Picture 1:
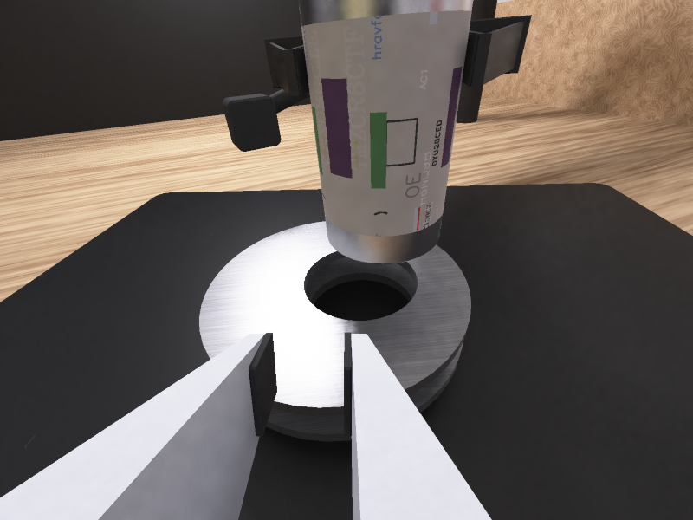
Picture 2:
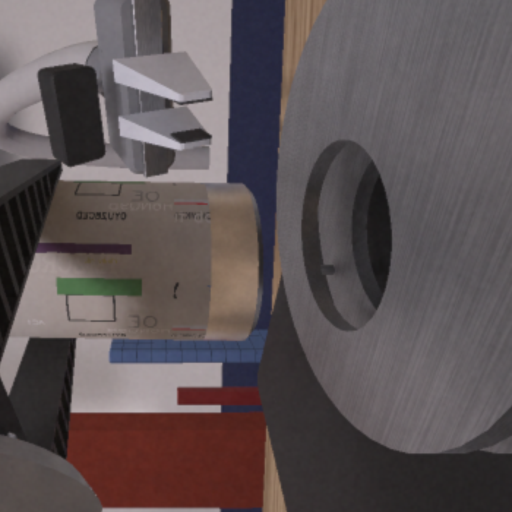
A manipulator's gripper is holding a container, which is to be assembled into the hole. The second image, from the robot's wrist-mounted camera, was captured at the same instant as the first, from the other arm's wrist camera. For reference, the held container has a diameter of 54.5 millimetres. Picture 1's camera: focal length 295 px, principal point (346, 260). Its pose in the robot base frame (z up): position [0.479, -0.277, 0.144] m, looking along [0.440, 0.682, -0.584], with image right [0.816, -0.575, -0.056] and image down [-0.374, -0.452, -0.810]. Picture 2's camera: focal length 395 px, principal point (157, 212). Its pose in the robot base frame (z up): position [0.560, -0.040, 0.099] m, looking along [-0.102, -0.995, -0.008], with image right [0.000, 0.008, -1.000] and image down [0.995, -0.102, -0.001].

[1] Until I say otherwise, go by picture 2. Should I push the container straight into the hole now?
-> No. Move the container 0.0091 m up in the image and 0.0079 m toward the camera. Then slide it straight in.
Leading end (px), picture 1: (382, 233)
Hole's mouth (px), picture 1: (359, 278)
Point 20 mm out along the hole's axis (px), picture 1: (358, 248)
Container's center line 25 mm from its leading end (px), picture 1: (382, 185)
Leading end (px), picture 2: (244, 260)
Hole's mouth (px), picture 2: (335, 234)
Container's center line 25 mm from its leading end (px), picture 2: (174, 259)
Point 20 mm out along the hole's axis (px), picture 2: (276, 234)
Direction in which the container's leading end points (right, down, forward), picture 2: [1.00, 0.02, 0.00]
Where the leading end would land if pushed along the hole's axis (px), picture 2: (326, 260)
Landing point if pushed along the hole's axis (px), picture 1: (381, 279)
